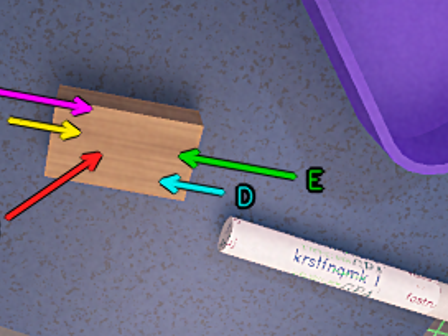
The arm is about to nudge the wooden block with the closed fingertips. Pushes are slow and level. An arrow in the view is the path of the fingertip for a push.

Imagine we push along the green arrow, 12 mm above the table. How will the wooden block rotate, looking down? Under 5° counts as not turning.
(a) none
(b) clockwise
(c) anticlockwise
a
